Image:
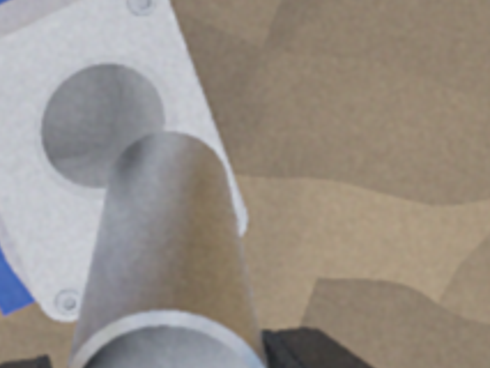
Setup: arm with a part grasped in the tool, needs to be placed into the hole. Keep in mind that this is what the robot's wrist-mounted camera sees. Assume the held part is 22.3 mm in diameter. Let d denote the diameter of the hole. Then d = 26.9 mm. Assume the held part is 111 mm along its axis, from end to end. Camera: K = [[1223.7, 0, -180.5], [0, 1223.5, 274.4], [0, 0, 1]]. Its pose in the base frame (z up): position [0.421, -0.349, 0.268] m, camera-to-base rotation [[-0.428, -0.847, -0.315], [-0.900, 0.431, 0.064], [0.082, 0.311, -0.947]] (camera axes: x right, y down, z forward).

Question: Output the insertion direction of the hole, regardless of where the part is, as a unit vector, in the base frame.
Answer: [0.00, 0.00, -1.00]
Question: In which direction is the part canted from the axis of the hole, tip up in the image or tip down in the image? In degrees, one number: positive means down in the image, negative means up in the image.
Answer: 1
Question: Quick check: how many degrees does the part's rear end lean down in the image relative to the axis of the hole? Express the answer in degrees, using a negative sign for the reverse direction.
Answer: -1
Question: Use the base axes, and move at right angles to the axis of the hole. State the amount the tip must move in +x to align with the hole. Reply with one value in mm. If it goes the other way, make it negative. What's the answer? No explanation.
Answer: 7.4
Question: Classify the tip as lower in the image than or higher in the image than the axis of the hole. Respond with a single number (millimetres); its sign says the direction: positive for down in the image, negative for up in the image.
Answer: 6.2
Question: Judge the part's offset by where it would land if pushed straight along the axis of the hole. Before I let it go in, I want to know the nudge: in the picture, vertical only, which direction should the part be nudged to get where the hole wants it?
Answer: Up
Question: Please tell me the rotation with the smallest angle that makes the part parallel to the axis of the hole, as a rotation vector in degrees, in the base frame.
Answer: [18, -10, 0]
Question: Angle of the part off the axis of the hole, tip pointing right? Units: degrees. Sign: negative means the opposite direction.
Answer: 20
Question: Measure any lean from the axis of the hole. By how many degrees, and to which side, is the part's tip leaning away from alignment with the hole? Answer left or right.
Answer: 20 degrees, right
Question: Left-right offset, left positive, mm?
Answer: -4.3 mm
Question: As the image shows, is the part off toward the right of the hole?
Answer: Yes
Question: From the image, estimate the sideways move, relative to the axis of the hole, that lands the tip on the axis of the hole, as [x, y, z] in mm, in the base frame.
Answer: [7.4, 1.2, 0.0]
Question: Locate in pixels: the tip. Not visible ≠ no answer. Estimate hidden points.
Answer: [167, 187]
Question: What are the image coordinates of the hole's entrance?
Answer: [106, 128]
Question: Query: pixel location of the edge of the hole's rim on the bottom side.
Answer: [101, 190]
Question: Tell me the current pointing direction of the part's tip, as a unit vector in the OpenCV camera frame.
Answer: [0.26, -0.28, 0.92]
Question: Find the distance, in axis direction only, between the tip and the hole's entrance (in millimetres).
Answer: 26.6 mm
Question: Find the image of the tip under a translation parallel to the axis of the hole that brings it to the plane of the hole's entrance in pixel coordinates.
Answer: [123, 157]
